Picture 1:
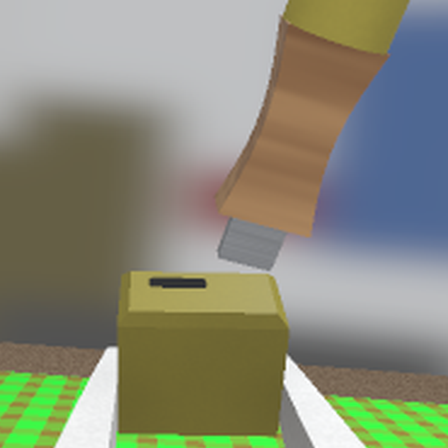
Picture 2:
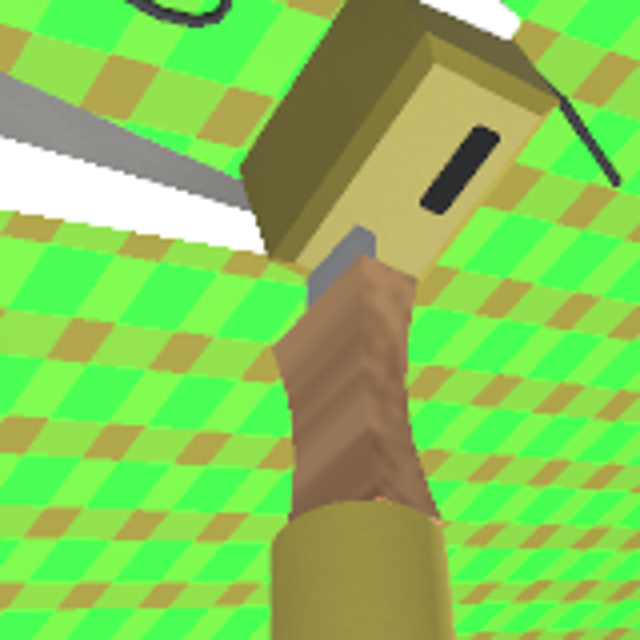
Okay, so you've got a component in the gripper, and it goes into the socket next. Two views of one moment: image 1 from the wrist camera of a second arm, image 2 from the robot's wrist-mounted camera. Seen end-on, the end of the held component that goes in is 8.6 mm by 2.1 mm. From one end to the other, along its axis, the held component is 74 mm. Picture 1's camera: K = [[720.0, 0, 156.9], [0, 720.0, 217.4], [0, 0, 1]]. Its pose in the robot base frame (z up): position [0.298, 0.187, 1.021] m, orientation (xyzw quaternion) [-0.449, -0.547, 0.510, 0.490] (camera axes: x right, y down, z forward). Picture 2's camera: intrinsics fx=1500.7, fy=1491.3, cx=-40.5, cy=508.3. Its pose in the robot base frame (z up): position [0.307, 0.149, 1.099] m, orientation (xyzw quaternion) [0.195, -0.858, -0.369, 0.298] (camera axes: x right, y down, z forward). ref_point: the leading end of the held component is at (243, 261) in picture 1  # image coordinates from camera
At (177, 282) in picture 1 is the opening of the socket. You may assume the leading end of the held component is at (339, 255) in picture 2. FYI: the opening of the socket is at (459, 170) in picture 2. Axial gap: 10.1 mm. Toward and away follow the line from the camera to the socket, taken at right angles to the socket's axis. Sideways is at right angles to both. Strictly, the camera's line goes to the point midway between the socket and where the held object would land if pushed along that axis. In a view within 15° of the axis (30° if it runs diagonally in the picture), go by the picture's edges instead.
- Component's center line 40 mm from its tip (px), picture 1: (347, 2)
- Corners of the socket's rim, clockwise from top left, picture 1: (149, 277), (205, 278), (207, 288), (148, 287)
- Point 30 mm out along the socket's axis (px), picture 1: (183, 114)
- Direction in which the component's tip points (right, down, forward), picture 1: [-0.28, 0.86, 0.42]
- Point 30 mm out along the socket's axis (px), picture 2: (551, 328)
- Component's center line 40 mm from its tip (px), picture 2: (359, 595)
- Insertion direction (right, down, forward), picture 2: [0.00, -0.62, 0.78]
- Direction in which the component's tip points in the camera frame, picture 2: [0.11, -0.79, 0.60]
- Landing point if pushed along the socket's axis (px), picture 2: (319, 207)
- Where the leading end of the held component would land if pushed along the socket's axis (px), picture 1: (239, 317)
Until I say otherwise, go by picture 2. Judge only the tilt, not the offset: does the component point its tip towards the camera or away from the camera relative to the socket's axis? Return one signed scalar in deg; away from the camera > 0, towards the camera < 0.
-9
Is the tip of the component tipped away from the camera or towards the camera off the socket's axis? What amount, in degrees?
Towards, 9°
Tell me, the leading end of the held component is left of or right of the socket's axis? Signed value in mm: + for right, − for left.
-13.5
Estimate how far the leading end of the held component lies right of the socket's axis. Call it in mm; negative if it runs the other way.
-13.5
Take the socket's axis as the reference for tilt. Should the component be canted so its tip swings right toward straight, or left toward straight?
Left
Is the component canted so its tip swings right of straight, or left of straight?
Right
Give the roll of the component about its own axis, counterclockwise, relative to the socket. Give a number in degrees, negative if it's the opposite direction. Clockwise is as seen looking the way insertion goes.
1
